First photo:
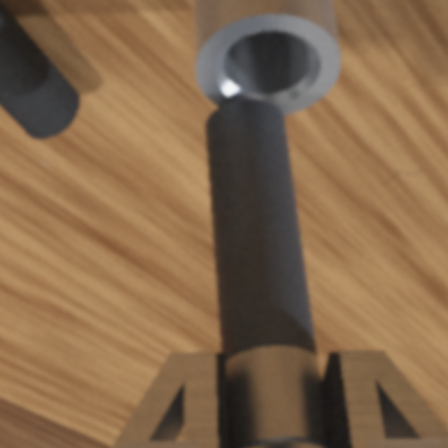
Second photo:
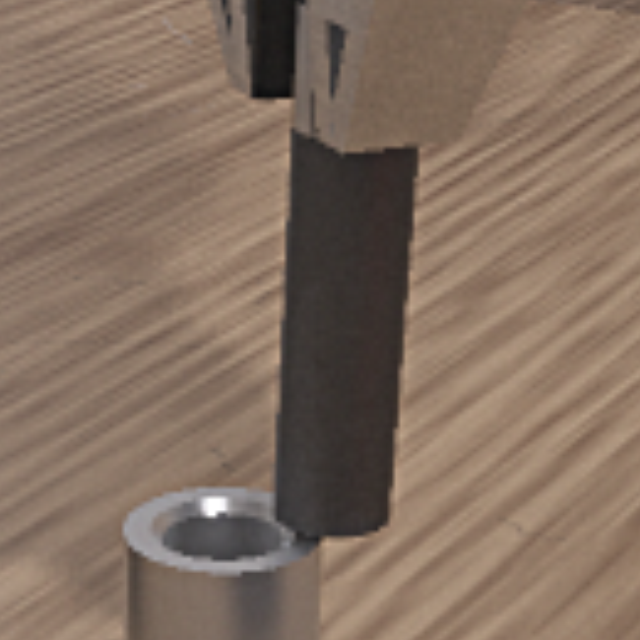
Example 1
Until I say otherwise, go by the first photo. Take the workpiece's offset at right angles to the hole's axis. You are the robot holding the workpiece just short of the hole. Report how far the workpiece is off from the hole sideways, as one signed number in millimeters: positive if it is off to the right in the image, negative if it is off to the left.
-3.4 mm
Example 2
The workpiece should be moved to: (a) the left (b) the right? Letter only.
b
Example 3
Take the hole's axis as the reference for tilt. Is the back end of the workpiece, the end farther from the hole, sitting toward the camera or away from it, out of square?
Away from it
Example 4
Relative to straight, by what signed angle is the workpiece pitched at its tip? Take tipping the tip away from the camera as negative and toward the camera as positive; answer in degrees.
+2°
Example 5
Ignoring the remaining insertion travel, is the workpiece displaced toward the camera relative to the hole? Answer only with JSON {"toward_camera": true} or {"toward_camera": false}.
{"toward_camera": false}
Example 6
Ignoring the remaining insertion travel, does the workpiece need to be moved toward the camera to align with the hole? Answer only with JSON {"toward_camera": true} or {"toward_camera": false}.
{"toward_camera": true}
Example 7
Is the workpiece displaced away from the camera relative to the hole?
Yes
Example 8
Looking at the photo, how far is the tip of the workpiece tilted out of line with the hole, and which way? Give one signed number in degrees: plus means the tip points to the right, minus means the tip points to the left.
-2°
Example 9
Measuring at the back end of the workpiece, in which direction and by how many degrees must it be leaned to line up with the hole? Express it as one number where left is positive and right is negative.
+2°
